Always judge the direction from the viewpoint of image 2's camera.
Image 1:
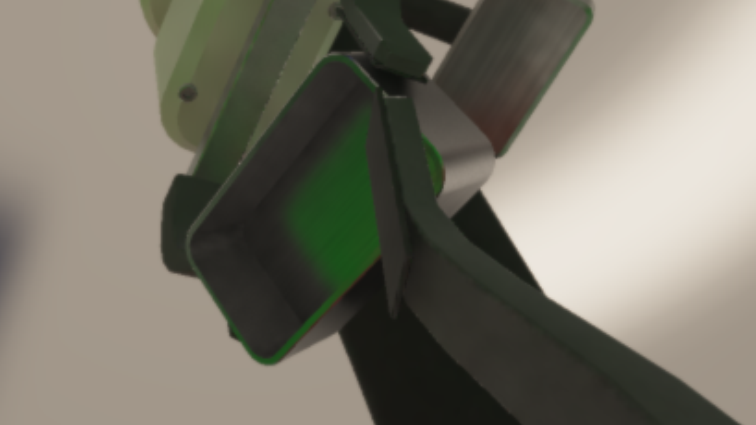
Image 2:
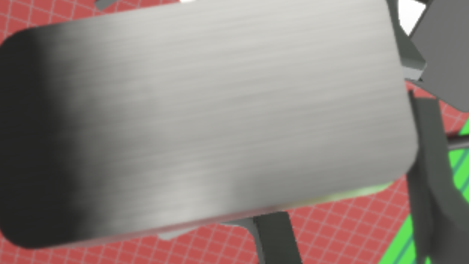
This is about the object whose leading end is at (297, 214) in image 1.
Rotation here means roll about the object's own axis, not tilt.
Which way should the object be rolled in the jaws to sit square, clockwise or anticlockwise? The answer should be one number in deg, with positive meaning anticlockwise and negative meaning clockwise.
-12
